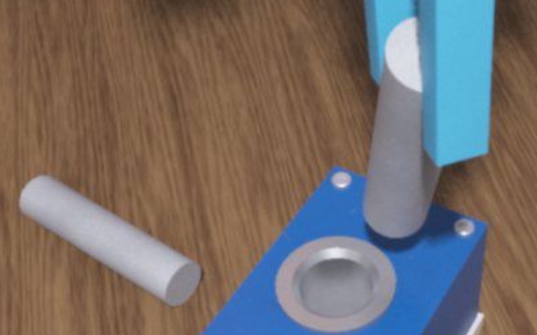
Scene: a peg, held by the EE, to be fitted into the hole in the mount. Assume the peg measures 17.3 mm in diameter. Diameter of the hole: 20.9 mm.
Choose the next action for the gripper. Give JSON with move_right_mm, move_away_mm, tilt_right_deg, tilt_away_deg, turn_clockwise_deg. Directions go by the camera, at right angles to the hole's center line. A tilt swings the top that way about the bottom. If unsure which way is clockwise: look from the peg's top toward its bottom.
{"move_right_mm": -17.2, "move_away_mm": -6.6, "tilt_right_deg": -5, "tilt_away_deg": 18, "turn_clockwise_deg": 0}
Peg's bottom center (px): (395, 207)
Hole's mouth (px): (336, 282)
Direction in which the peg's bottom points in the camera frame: [-0.12, 0.33, 0.94]
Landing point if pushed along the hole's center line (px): (395, 261)
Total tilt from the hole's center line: 19°
